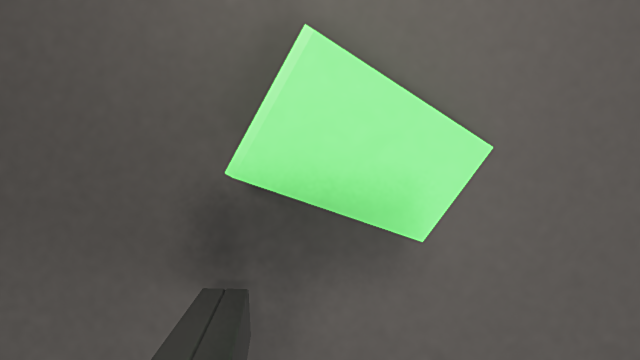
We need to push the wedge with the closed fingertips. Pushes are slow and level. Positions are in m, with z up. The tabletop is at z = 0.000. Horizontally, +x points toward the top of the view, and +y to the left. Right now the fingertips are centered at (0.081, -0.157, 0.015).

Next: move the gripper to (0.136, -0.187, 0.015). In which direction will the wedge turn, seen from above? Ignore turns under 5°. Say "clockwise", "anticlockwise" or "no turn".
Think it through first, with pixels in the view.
The push goes from (228, 309) to (334, 121).
In the view, it goes mostly up.
The center of mass is at (348, 136).
The push's line passes left of the center of mass.
Pushing up, left of the center of mass, turns it clockwise.
Answer: clockwise

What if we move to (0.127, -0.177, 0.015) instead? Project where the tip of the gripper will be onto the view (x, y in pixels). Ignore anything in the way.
(296, 155)

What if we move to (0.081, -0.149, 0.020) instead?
(196, 321)

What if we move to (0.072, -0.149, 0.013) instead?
(206, 330)

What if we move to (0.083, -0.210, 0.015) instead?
(414, 307)
